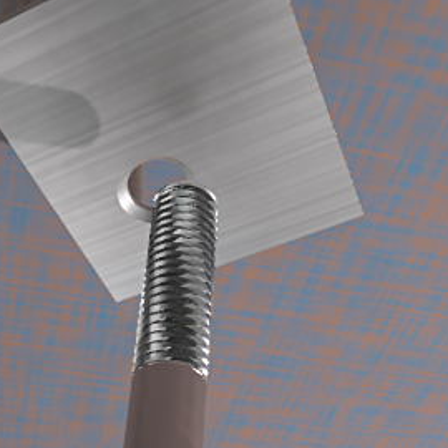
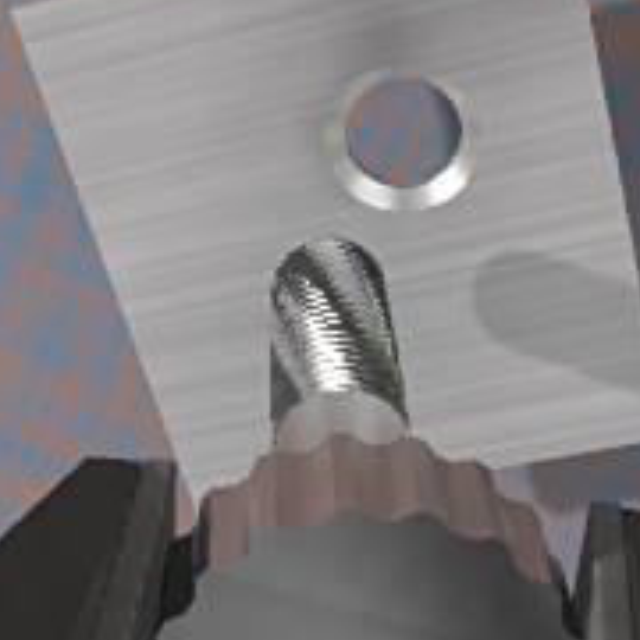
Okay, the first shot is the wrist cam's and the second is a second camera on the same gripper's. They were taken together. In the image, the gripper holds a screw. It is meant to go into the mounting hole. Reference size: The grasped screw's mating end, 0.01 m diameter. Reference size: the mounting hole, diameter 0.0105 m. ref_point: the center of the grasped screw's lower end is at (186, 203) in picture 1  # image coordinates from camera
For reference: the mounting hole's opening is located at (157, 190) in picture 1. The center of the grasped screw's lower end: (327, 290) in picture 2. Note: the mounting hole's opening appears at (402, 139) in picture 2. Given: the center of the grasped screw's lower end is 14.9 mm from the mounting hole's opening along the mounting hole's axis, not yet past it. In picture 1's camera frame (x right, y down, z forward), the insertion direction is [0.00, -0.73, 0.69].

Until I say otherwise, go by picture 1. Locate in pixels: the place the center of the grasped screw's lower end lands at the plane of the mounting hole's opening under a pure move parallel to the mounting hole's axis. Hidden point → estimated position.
(183, 149)
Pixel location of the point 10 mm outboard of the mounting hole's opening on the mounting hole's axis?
(158, 227)
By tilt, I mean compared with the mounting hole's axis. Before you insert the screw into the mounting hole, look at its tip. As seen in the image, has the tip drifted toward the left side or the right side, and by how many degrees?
The right side, 5 degrees
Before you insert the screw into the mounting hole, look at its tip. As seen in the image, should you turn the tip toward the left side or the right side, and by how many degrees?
The left side, 5 degrees
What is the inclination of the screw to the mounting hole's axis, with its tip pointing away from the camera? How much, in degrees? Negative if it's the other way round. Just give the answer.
-8
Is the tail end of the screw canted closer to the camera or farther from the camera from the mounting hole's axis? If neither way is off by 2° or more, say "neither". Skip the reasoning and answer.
farther
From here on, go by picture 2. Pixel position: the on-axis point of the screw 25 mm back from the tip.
(339, 411)
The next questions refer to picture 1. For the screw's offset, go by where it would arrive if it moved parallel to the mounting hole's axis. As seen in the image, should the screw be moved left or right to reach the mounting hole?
Left
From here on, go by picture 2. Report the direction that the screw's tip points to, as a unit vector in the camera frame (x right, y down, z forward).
[0.00, -0.49, 0.87]
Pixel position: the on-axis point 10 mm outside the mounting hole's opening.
(397, 187)
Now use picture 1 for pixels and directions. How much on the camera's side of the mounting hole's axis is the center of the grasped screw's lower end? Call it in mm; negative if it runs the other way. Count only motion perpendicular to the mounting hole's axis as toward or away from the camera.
+7.9
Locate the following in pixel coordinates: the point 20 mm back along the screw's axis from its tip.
(176, 307)
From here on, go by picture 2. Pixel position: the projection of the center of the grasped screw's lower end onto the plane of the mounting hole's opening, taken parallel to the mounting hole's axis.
(340, 213)
